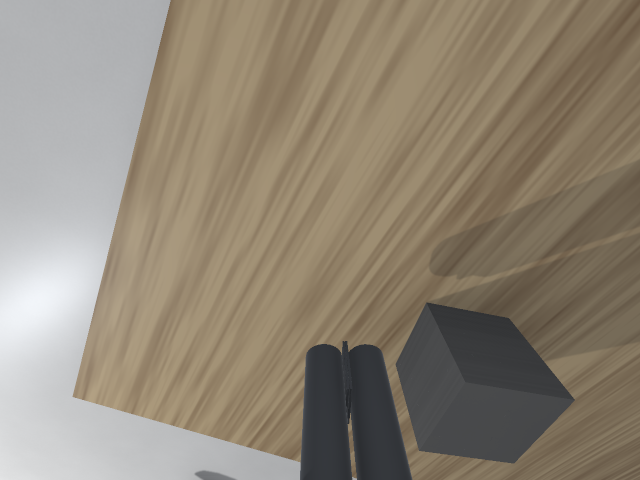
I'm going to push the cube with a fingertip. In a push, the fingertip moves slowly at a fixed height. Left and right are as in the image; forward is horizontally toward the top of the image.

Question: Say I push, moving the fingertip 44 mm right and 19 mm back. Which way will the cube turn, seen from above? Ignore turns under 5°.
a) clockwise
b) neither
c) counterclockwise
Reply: b

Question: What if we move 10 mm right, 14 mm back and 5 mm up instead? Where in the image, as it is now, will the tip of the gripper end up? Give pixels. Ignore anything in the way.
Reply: [368, 395]

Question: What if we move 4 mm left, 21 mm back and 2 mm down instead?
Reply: [332, 389]

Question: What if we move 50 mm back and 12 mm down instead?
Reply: [338, 412]
